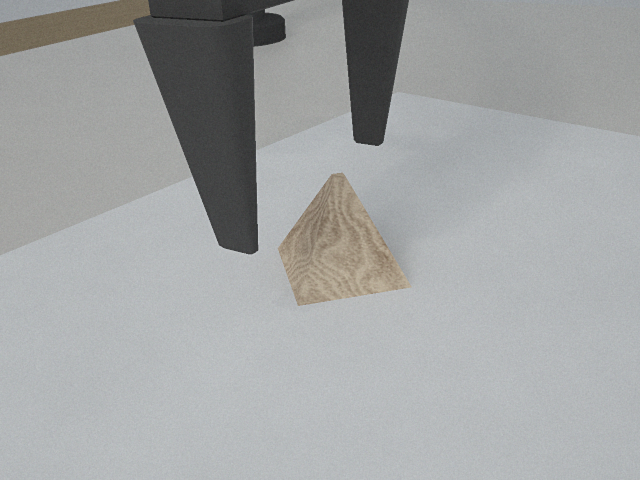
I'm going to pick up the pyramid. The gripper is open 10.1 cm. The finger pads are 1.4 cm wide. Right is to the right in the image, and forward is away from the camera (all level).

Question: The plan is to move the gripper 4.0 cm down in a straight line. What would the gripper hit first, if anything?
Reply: The table
